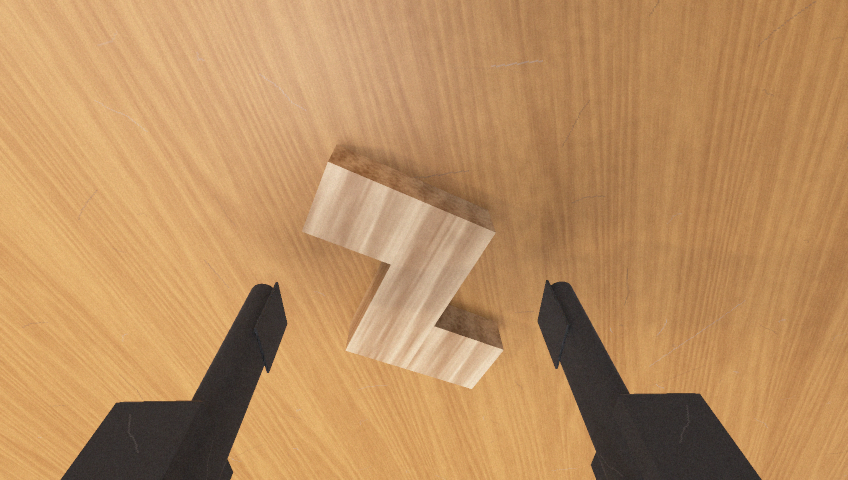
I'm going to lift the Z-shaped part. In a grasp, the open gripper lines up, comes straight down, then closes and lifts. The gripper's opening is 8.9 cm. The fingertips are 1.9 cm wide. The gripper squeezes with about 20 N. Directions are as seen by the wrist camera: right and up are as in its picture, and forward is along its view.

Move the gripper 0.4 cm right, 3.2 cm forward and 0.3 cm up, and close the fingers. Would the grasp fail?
No.

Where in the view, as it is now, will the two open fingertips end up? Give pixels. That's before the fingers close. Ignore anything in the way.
(320, 285) and (529, 283)

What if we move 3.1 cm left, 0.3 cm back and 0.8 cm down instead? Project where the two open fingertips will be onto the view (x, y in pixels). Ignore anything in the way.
(188, 328) and (453, 326)

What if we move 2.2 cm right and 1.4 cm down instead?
(348, 343) and (606, 340)

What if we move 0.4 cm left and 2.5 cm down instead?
(271, 376) and (529, 373)

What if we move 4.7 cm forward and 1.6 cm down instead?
(319, 322) and (511, 320)
